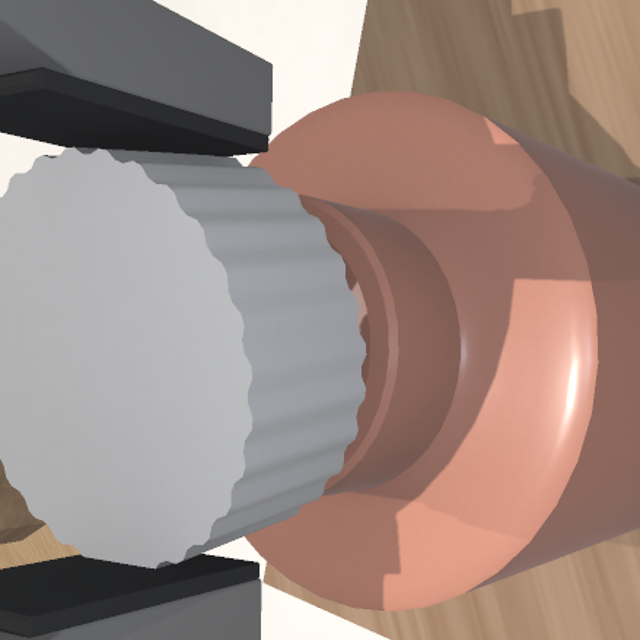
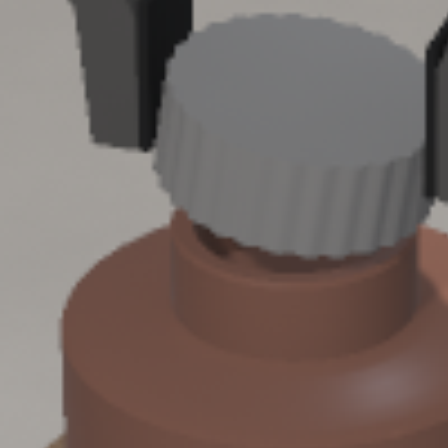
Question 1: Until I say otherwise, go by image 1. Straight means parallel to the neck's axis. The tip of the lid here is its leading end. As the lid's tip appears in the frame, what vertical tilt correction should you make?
Tip tilted down

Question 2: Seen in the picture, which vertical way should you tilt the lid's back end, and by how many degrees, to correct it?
Up, 9°

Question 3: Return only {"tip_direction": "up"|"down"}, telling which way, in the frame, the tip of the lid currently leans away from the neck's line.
{"tip_direction": "up"}
